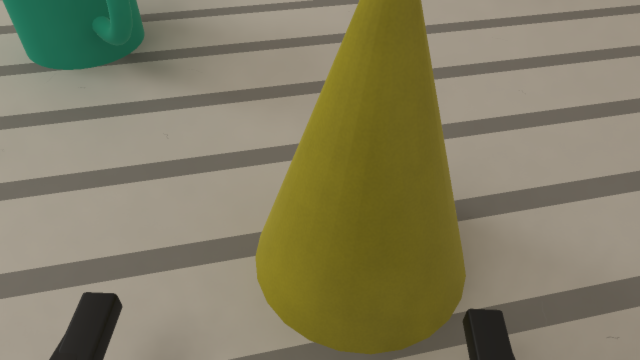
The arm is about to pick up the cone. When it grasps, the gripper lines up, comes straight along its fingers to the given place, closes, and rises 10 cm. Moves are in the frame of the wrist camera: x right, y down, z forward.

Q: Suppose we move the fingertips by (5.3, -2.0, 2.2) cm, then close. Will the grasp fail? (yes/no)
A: yes
